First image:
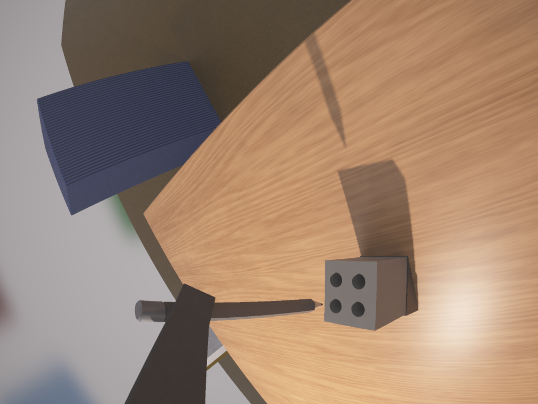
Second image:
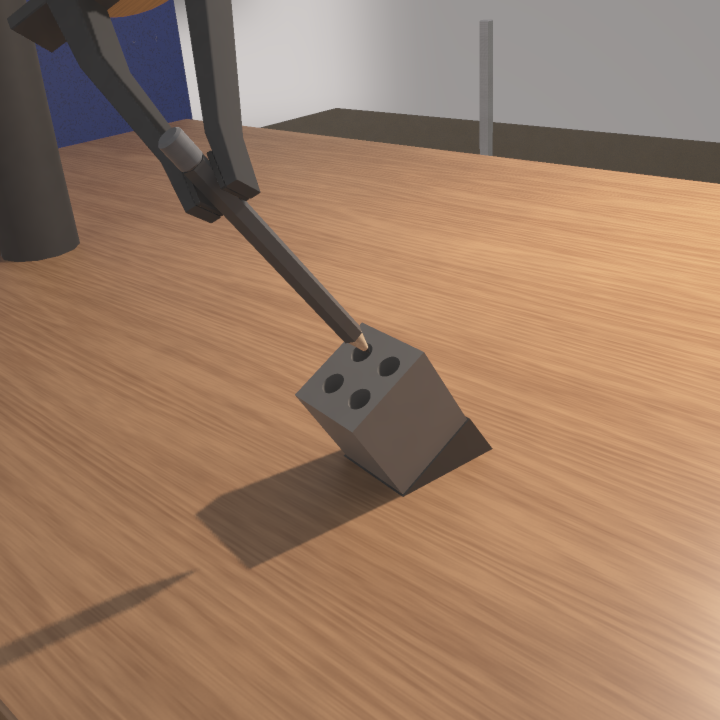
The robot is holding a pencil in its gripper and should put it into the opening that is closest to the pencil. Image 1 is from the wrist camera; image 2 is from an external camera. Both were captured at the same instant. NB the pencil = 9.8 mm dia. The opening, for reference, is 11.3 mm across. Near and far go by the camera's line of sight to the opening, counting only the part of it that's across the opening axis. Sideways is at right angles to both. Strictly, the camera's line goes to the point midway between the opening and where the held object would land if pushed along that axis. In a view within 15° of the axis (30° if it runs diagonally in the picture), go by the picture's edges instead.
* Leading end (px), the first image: (322, 304)
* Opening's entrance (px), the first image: (335, 306)
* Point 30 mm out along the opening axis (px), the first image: (308, 313)
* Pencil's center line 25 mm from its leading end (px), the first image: (298, 306)
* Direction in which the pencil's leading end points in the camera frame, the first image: [0.74, 0.19, 0.64]
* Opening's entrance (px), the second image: (388, 366)
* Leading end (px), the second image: (369, 352)
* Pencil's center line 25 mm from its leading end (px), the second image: (337, 318)
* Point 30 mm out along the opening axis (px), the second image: (358, 323)
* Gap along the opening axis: 15 mm
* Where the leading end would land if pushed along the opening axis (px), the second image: (383, 373)
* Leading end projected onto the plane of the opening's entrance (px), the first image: (335, 301)

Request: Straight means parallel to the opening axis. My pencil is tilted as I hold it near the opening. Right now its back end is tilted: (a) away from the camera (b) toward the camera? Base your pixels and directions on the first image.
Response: b

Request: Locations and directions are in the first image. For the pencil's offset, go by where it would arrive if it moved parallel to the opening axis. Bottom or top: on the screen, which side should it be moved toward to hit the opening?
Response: bottom

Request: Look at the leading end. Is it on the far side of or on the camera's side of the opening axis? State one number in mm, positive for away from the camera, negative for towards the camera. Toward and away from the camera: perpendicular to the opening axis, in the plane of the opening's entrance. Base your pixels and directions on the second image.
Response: -2

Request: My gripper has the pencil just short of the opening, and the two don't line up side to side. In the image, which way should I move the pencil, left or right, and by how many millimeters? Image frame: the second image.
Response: Right, 3 mm
